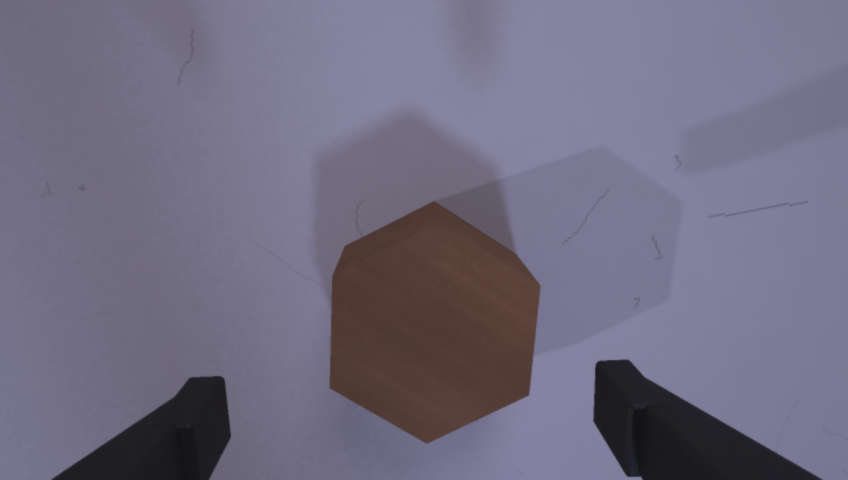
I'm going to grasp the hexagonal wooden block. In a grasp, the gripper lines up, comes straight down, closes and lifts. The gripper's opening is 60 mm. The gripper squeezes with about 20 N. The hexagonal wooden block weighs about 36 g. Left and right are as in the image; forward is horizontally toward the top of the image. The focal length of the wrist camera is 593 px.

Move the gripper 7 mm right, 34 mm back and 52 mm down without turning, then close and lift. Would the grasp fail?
Yes

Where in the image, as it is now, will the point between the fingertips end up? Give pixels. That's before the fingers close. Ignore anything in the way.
[435, 422]

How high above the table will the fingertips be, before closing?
19 mm

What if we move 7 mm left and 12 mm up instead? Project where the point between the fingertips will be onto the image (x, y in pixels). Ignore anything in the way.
[364, 442]

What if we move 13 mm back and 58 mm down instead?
[409, 340]
